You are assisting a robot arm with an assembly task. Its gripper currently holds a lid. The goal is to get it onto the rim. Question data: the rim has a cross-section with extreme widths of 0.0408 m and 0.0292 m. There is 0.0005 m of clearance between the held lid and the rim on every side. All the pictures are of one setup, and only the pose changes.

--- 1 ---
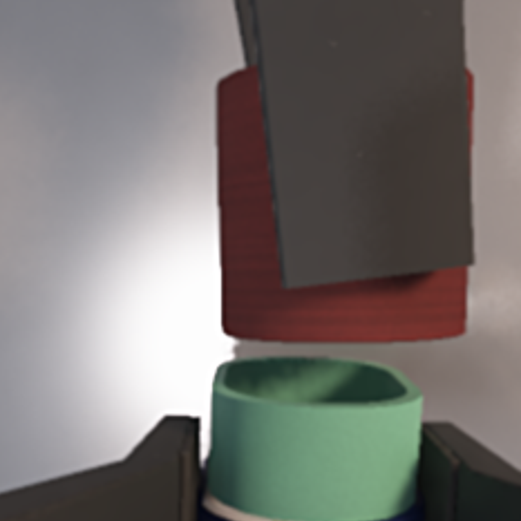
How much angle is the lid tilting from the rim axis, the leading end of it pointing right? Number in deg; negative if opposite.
3
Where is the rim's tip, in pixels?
(311, 377)

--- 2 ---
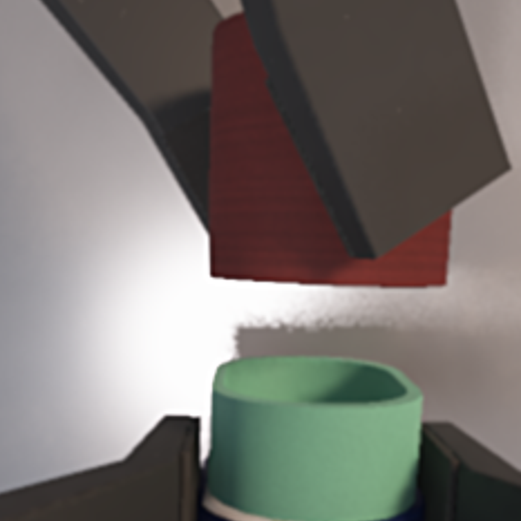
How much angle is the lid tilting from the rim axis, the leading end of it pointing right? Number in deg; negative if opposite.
0
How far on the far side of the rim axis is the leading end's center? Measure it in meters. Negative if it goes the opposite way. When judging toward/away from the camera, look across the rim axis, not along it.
0.0041
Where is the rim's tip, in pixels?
(311, 377)

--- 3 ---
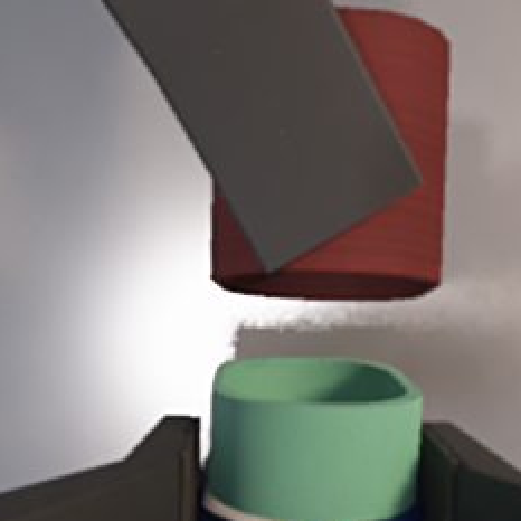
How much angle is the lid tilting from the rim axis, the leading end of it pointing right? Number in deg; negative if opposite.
1
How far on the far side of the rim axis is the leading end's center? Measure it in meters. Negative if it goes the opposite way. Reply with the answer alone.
0.0060
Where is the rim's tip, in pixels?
(311, 377)

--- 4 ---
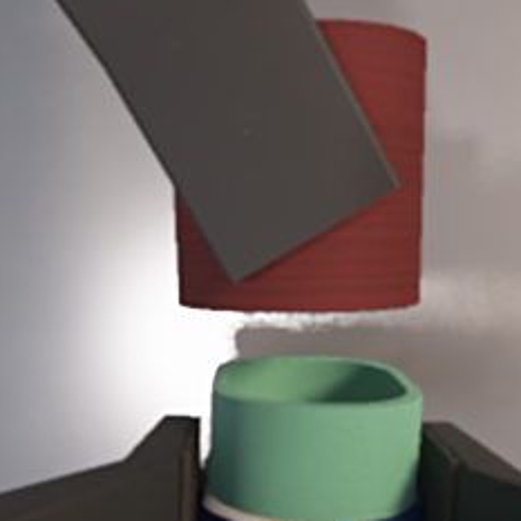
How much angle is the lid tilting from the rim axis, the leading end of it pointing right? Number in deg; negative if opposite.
3
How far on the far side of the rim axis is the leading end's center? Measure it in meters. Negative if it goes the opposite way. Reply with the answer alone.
0.0005
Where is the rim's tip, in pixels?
(311, 377)

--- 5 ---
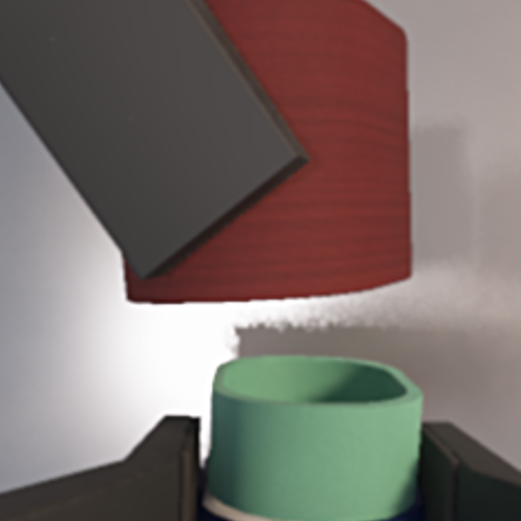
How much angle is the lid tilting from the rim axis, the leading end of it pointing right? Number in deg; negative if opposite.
5
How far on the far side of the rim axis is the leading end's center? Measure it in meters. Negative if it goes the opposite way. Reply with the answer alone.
-0.0056
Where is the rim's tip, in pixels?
(311, 377)

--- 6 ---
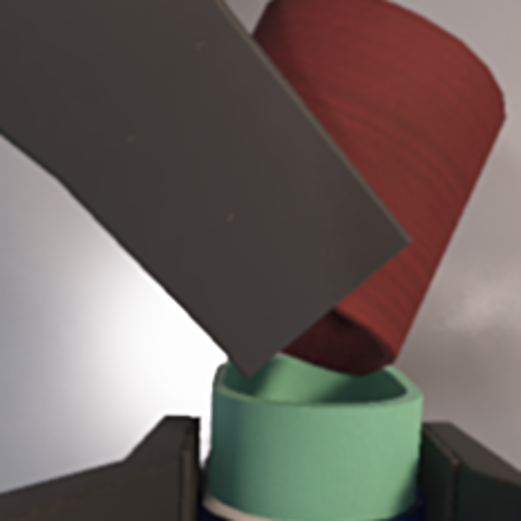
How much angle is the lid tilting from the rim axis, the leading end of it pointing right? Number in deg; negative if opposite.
-23
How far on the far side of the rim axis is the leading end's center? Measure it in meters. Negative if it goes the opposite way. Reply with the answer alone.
-0.0117
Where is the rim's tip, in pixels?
(311, 377)

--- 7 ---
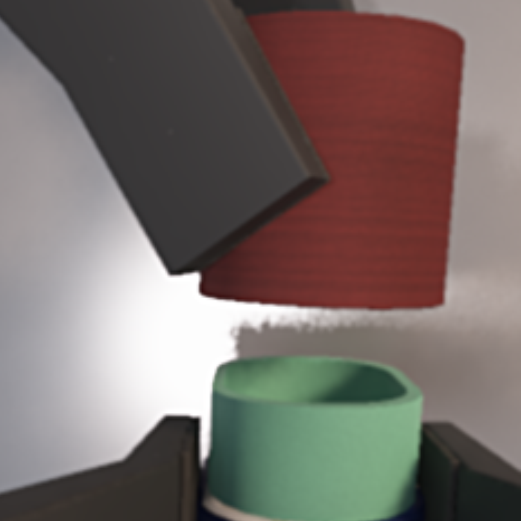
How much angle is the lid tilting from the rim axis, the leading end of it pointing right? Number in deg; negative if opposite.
0
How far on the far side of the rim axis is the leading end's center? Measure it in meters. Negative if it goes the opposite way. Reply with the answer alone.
0.0000
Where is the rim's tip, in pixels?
(311, 377)

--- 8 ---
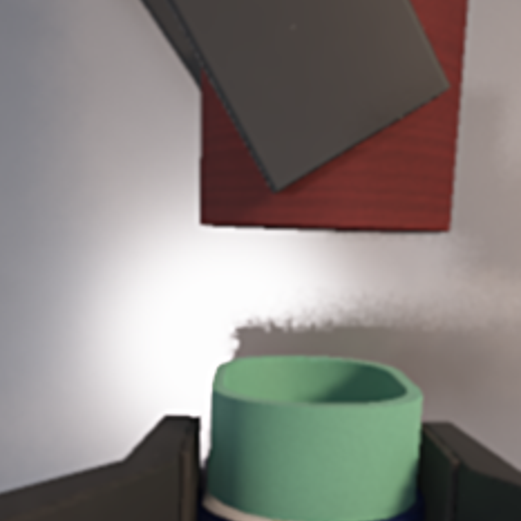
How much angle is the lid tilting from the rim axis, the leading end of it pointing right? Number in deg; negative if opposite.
0
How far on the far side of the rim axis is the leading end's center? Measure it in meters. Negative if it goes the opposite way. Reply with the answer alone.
0.0000
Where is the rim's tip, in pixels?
(311, 377)
